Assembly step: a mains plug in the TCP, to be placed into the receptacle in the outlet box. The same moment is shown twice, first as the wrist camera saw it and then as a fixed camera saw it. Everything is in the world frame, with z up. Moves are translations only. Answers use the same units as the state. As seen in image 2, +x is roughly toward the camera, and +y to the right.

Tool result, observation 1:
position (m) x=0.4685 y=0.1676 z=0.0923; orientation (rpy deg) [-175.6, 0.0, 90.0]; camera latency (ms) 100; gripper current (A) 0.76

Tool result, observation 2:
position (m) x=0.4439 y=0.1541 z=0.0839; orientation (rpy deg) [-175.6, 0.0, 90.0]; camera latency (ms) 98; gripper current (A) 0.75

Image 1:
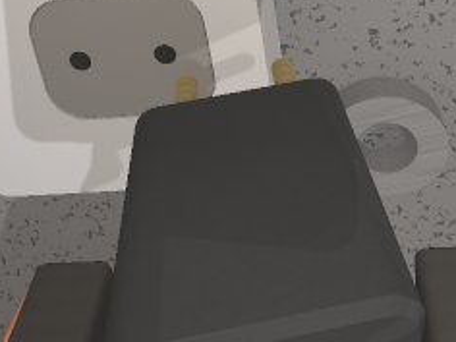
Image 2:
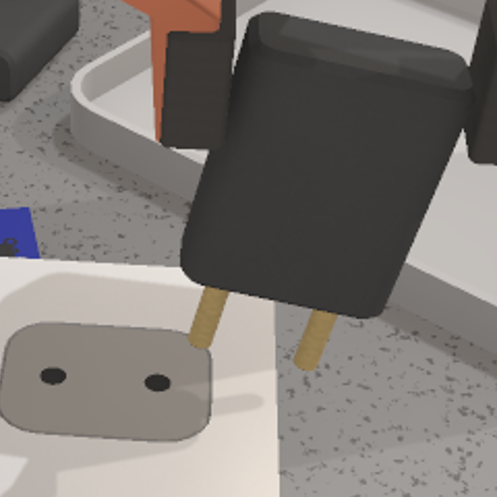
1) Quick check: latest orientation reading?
[-175.6, 0.0, 90.0]

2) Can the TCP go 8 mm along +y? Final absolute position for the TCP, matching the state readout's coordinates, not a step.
x=0.4439 y=0.1621 z=0.0839

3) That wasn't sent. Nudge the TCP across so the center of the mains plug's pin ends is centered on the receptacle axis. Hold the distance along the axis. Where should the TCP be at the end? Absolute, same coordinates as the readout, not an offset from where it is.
x=0.4436 y=0.1286 z=0.0839

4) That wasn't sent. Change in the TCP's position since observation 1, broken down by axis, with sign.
x=-0.0246 y=-0.0135 z=-0.0084
